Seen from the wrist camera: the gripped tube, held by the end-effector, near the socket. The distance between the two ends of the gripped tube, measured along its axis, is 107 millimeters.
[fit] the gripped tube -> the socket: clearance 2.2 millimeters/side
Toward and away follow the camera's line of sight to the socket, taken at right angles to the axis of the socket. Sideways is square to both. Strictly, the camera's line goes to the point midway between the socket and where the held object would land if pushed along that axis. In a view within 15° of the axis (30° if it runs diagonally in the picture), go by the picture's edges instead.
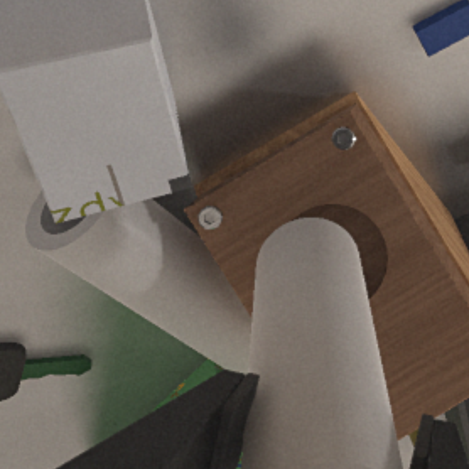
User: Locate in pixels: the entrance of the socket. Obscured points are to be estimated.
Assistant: (331, 259)
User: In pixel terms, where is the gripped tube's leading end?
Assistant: (308, 266)
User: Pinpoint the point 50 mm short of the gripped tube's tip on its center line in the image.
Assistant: (314, 359)
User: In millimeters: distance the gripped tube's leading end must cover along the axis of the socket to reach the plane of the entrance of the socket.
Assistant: 13 mm
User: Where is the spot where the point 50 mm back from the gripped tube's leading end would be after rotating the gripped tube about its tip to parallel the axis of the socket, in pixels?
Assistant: (275, 337)
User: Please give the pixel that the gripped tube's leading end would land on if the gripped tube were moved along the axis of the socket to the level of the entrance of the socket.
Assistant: (315, 252)
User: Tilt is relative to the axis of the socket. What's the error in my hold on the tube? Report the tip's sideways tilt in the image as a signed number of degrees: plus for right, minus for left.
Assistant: -11°
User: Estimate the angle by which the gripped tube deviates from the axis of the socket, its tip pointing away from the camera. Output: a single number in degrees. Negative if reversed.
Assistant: -2
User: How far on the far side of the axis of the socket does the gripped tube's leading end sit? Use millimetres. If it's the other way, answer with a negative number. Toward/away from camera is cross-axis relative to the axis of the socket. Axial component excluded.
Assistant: 0
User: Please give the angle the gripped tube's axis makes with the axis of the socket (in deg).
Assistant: 11°
